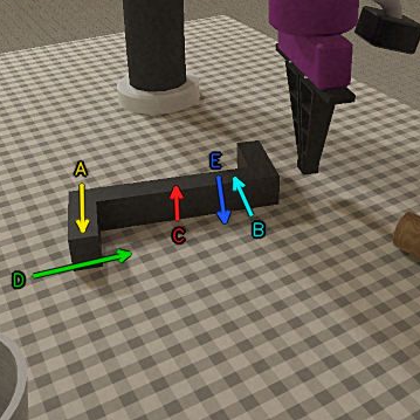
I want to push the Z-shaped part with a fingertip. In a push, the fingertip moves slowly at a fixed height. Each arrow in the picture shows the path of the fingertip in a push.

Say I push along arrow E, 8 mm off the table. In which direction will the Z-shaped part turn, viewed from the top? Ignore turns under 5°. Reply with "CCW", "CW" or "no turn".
CW
